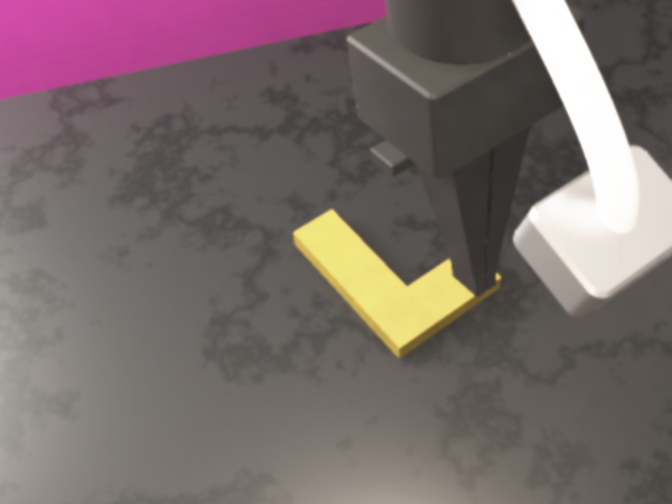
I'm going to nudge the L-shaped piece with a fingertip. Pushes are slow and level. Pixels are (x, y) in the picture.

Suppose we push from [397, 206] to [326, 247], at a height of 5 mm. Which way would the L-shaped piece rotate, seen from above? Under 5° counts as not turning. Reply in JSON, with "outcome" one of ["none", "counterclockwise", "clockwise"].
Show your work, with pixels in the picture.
In the picture, it goes mostly left.
The center of mass is at [392, 282].
The push's line passes above the center of mass.
Pushing left, above the center of mass, turns it counterclockwise.
Answer: {"outcome": "counterclockwise"}
